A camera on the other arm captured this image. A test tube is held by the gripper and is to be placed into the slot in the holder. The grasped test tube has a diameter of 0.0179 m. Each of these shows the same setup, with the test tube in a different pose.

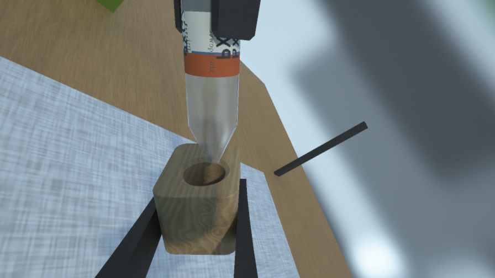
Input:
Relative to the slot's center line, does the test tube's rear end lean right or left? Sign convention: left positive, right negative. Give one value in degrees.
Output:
-3
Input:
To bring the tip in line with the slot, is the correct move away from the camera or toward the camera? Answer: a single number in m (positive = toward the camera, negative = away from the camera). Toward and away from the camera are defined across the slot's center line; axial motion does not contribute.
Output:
-0.009
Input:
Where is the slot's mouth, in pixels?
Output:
(204,170)
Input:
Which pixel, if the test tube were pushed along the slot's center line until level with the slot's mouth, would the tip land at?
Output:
(214,180)
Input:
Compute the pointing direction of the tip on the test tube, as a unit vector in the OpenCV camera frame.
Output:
[-0.05, 0.90, 0.43]

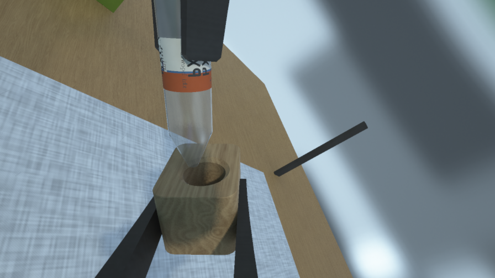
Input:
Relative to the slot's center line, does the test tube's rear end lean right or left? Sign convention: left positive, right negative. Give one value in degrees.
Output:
-2
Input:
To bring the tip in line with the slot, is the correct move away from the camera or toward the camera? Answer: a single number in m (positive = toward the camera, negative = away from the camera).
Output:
0.002
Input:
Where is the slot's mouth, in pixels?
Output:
(204,170)
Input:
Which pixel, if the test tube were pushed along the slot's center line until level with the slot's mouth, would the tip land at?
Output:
(193,168)
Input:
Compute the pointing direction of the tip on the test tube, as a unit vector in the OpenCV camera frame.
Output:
[-0.04, 0.91, 0.42]

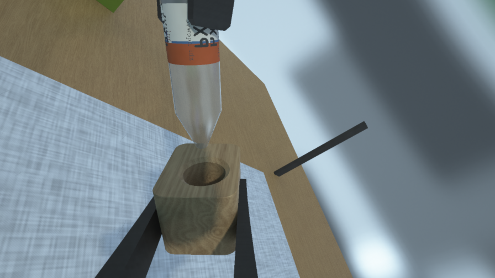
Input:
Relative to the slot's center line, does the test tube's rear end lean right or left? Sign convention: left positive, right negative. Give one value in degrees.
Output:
0
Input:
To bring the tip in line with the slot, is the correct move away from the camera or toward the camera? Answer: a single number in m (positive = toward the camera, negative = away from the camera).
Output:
0.000
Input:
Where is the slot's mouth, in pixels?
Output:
(204,170)
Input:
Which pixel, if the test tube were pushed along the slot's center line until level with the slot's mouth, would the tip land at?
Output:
(204,169)
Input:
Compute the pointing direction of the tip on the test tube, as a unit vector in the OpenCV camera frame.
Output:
[-0.01, 0.89, 0.46]

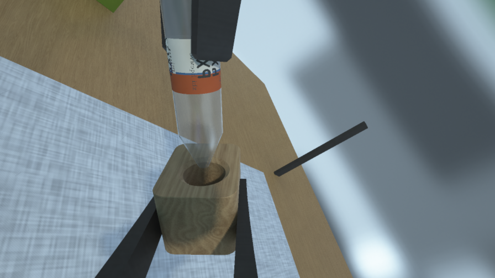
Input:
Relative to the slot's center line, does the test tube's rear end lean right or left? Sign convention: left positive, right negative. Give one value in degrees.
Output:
0
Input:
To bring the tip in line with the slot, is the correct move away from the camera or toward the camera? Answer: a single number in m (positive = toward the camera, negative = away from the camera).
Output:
0.000
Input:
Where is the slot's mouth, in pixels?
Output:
(204,170)
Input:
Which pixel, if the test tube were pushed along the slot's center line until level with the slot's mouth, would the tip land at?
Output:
(204,170)
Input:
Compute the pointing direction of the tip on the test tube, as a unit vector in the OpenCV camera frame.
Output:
[-0.01, 0.89, 0.46]

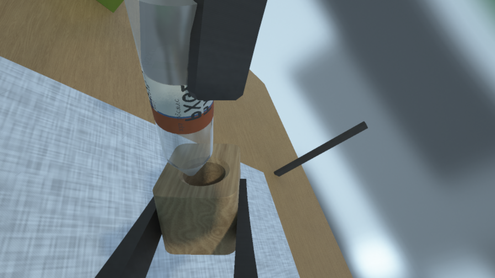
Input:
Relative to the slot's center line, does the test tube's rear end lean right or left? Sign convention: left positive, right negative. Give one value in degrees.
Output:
-1
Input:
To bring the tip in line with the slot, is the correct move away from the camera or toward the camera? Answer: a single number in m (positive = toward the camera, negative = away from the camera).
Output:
-0.004
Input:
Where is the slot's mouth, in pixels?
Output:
(204,170)
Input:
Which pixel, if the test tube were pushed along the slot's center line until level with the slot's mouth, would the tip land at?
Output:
(191,176)
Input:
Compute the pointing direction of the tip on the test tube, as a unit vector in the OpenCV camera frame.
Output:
[-0.12, 0.63, 0.77]
